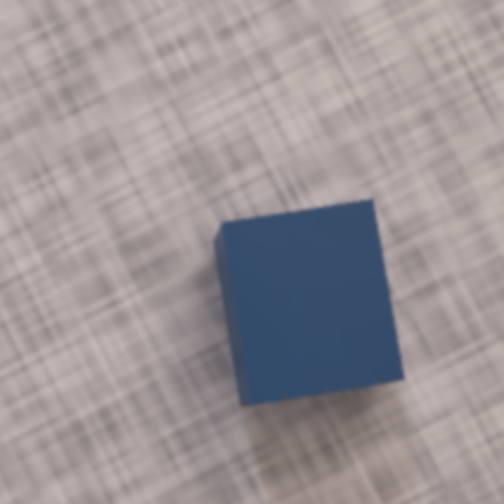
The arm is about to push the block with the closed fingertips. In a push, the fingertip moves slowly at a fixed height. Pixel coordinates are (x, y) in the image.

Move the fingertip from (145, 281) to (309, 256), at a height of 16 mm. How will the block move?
It slides, and turns clockwise by about 30° (seen from above).
